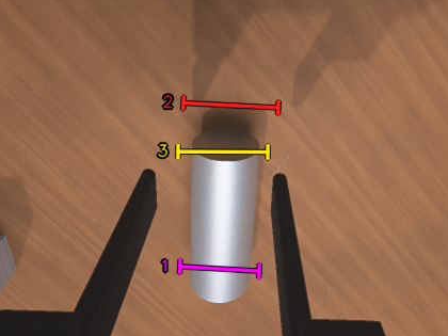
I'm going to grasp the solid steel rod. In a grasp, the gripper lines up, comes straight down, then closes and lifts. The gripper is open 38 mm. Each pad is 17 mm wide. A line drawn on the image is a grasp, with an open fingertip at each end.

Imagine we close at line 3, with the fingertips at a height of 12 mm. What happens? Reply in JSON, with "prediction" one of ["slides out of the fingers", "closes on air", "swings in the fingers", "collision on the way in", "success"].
{"prediction": "success"}
